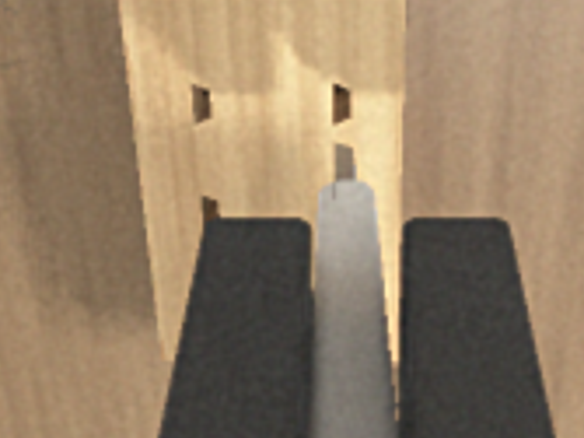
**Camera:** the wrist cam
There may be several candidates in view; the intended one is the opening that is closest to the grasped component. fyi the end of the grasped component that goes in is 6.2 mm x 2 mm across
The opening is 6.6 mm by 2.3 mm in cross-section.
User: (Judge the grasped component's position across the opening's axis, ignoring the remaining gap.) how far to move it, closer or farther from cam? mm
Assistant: farther, 2.4 mm
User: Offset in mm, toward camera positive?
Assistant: 2.4 mm
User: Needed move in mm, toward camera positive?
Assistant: -2.4 mm
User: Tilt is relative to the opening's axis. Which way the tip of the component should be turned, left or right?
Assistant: It should be turned to the right.
